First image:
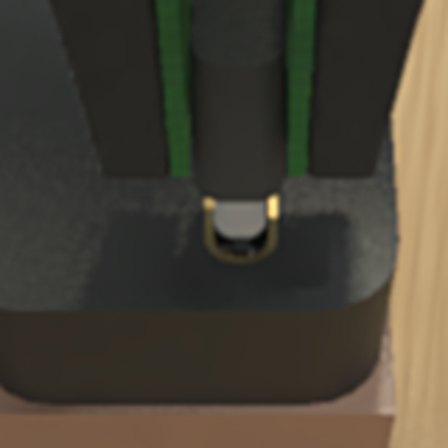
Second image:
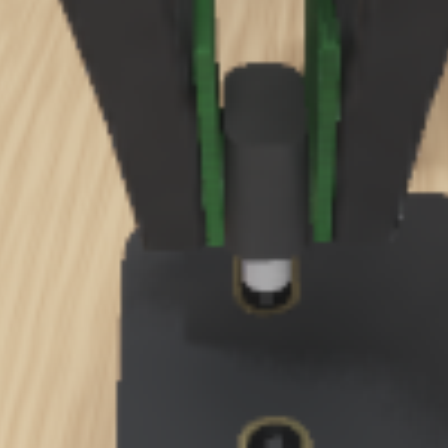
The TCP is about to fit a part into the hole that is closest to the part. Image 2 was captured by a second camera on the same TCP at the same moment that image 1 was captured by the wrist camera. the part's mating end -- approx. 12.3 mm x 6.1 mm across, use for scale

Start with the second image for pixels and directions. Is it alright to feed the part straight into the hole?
Yes. It's lined up and straight, so guide it straight in.

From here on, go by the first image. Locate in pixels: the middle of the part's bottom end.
(240, 197)

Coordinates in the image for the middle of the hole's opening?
(241, 214)

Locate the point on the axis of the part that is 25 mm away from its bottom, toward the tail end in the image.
(237, 27)

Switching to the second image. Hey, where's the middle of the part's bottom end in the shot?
(266, 256)

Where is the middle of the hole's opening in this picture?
(265, 272)

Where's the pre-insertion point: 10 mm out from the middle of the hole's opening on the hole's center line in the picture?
(264, 221)

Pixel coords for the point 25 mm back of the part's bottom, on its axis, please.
(264, 116)

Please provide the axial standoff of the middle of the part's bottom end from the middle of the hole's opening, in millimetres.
3 mm

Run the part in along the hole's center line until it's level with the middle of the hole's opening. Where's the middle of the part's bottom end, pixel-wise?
(266, 271)

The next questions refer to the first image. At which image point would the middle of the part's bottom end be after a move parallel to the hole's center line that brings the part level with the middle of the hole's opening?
(240, 214)

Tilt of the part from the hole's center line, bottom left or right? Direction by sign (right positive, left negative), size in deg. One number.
0
